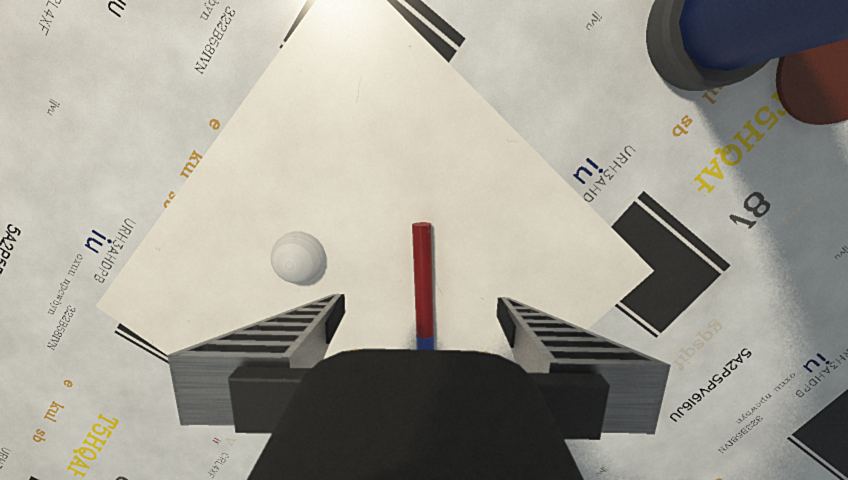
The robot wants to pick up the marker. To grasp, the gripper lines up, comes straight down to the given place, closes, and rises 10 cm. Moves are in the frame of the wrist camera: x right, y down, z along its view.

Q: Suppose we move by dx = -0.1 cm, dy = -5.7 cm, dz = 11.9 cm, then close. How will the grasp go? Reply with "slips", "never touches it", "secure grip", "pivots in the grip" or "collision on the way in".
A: never touches it

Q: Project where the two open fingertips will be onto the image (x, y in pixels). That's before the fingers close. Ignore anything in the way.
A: (377, 207) and (464, 208)

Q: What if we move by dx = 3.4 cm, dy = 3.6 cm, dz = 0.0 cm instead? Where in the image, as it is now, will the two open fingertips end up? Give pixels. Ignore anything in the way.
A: (417, 379) and (568, 382)

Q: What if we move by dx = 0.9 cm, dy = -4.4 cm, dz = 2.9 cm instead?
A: (372, 213) and (501, 216)

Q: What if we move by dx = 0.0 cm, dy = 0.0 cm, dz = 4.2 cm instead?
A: (361, 289) and (481, 292)

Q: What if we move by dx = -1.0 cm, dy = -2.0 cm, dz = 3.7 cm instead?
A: (342, 257) and (465, 259)
